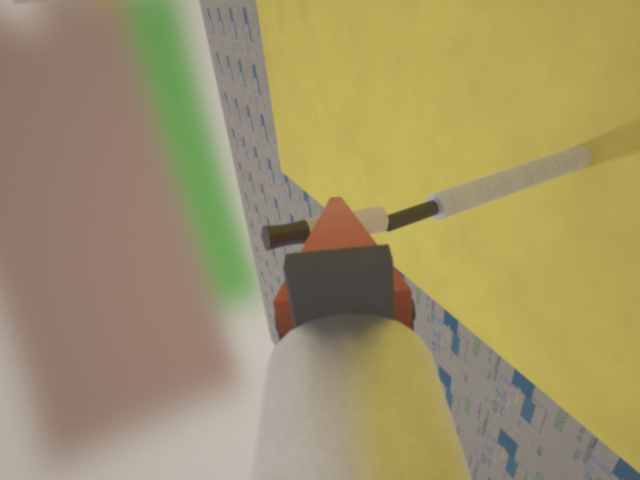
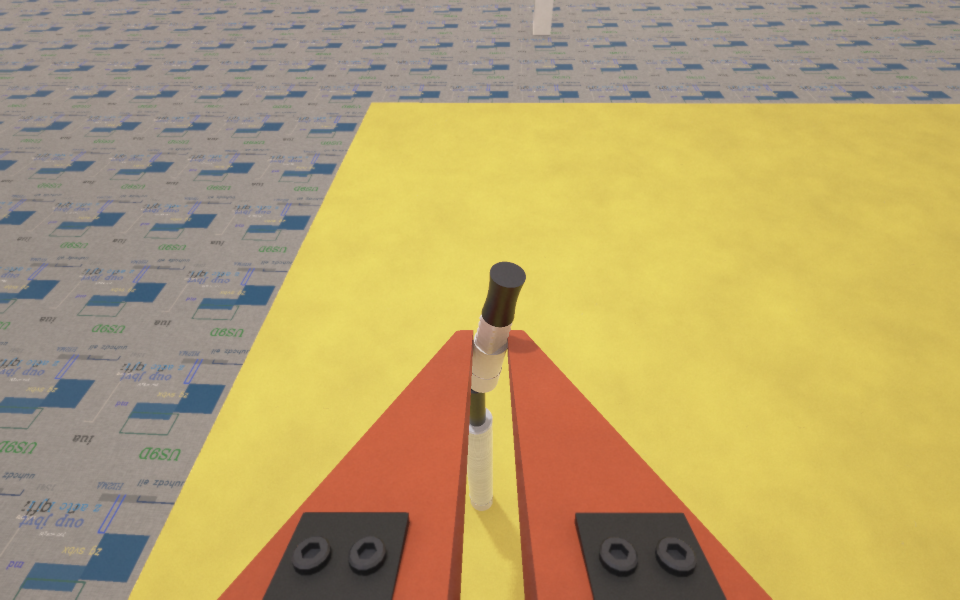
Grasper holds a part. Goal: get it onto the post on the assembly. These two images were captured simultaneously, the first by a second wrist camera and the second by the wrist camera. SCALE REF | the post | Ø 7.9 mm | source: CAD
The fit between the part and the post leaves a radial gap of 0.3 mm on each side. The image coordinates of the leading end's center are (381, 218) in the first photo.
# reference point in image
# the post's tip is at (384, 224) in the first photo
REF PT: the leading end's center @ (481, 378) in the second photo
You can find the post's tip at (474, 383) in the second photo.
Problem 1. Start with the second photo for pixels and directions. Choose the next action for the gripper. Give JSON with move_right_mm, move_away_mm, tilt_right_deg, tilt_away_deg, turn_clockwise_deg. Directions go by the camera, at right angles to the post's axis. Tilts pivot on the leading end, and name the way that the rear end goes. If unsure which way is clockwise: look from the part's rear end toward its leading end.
{"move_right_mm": -2.8, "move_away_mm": -1.3, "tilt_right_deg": -9, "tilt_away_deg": 0, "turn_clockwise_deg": 0}
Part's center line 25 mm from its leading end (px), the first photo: (333, 226)
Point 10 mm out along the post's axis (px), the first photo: (366, 230)
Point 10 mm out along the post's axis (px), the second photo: (473, 369)
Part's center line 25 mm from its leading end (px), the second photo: (491, 339)
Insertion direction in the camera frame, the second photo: [0.02, 0.67, 0.75]
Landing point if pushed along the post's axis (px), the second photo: (481, 380)
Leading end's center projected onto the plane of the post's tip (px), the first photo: (383, 218)
